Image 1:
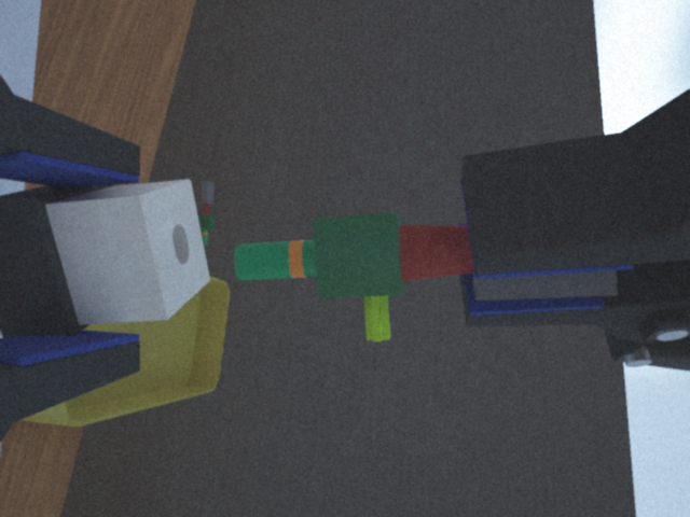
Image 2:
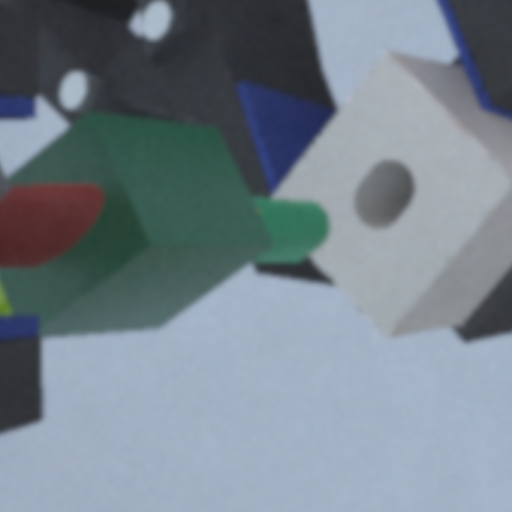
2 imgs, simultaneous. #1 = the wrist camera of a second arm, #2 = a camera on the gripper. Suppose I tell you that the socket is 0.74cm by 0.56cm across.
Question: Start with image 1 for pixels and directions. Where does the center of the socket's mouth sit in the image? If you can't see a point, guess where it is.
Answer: [181, 244]
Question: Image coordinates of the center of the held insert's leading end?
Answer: [239, 262]
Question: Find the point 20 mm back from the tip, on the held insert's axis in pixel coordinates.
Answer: [347, 256]
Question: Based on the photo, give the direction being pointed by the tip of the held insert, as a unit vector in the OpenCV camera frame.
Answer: [-0.98, 0.05, 0.17]
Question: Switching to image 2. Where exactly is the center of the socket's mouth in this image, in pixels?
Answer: [384, 194]
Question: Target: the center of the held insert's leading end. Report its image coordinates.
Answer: [303, 231]
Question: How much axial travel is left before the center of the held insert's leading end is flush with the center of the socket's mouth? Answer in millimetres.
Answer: 10 mm
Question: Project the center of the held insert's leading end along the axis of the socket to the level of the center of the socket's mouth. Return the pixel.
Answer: [361, 229]
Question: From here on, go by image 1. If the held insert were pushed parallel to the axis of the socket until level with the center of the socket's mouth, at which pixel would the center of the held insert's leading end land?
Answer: [186, 266]
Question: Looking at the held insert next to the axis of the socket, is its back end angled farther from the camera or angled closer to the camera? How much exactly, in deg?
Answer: 2.6 deg closer
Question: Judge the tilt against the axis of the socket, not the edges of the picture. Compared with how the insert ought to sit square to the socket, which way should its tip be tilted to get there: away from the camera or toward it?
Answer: Toward it
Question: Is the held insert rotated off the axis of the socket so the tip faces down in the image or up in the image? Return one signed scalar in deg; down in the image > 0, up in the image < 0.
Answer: -0.9
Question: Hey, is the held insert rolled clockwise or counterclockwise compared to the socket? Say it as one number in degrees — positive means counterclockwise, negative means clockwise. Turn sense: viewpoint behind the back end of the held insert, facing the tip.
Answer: -15.9
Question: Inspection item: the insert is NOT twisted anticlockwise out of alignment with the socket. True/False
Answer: True
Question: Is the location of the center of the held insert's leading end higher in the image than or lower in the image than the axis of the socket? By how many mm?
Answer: 4 mm lower
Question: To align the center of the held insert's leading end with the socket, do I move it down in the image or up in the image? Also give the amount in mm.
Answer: 4 mm up
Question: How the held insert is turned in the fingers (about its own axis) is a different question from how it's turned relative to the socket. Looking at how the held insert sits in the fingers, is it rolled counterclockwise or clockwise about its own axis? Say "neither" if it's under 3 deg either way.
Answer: counterclockwise
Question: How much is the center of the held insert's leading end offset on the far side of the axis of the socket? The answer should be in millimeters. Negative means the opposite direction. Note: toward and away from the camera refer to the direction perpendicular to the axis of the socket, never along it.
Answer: +2
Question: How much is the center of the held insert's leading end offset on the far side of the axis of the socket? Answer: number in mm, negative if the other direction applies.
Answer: +2
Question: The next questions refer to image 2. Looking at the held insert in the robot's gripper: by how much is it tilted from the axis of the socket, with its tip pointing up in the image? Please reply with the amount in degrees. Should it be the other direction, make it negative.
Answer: -1.8
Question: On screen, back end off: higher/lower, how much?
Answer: Higher, 1.8°
